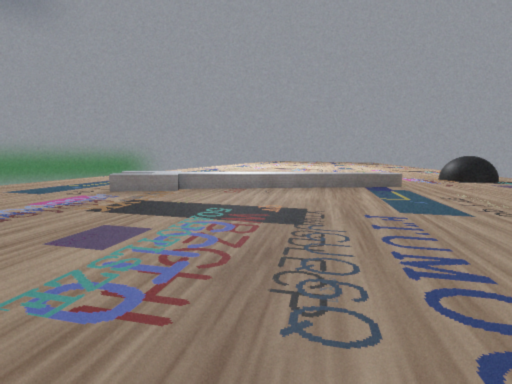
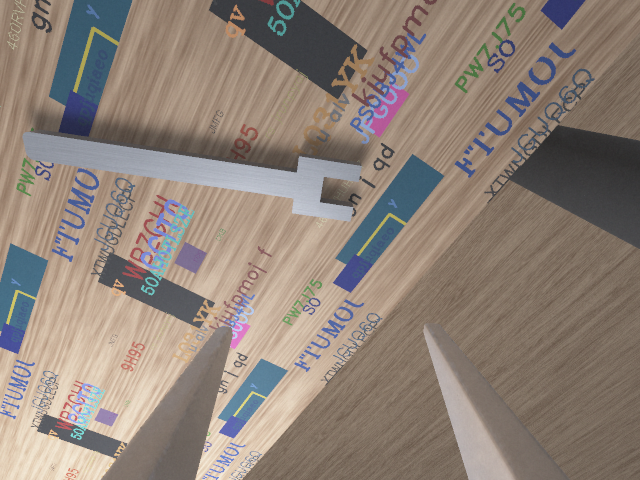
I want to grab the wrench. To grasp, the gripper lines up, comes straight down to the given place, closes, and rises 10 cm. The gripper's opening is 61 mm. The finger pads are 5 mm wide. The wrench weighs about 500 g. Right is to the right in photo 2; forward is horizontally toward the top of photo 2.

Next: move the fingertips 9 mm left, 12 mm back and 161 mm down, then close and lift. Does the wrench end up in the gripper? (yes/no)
no
